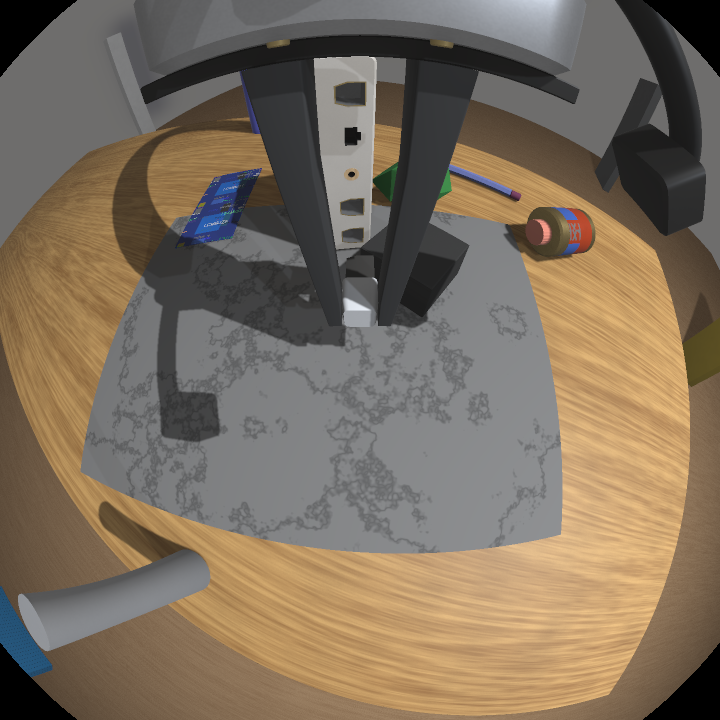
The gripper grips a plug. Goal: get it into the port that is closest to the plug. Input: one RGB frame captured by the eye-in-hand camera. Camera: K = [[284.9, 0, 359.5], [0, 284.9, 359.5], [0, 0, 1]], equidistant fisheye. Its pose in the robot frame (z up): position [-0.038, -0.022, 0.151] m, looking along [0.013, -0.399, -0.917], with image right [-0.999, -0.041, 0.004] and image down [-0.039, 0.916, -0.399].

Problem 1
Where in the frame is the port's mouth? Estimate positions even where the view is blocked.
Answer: (352, 207)
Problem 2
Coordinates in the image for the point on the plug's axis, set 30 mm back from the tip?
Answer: (359, 305)
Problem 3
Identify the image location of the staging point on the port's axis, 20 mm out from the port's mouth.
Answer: (355, 224)
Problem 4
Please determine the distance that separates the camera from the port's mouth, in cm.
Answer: 20.5 cm
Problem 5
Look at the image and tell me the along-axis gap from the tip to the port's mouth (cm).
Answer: 5.62 cm
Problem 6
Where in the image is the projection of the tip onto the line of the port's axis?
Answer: (362, 264)
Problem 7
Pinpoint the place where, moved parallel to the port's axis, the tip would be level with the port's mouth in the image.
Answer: (350, 206)
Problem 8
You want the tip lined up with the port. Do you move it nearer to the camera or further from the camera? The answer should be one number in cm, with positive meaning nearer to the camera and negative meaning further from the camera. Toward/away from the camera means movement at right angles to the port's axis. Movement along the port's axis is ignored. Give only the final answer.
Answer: -0.12
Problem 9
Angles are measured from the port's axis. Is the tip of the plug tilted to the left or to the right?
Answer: The tip is tilted to the right.
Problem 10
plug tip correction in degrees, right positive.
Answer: -6
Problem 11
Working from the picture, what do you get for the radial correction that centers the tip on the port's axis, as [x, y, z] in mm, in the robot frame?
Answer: [-1.4, -0.2, -1.0]
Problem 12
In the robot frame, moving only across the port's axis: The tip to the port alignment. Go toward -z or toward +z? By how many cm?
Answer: -z, 0.10 cm
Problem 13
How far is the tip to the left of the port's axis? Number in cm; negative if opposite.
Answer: 0.13
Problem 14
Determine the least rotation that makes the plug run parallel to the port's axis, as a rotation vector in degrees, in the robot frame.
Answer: [-4, -1, 7]
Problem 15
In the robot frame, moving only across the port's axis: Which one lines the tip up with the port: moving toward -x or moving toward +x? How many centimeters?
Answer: -x, 0.14 cm
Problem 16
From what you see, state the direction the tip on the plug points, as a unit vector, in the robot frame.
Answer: [0.04, -1.00, -0.07]
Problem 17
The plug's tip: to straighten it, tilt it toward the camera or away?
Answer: Toward, by 5°.
